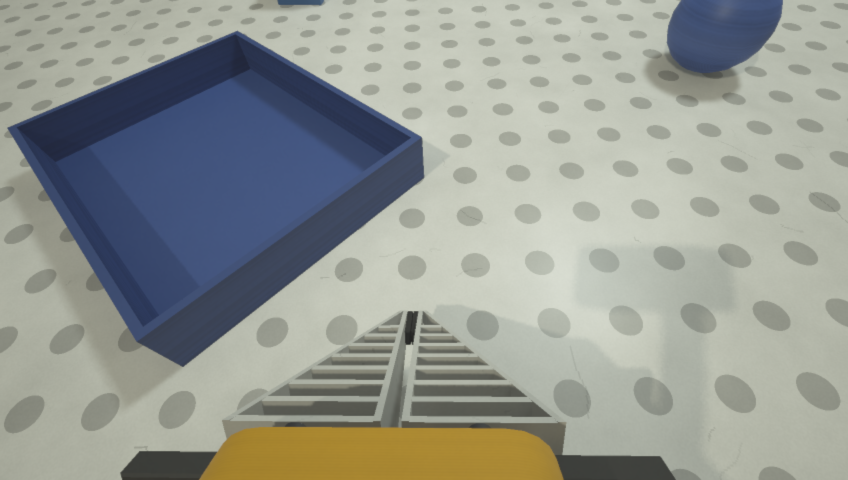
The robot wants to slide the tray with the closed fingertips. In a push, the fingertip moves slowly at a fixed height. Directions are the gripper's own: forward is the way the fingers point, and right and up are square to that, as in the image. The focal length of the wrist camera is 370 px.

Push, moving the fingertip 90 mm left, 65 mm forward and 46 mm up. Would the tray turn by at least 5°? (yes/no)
no

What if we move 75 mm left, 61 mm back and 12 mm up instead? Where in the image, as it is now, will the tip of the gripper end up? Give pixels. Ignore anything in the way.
(51, 412)

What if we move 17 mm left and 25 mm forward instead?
(379, 288)

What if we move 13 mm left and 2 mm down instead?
(379, 322)

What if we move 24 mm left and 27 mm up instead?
(343, 252)
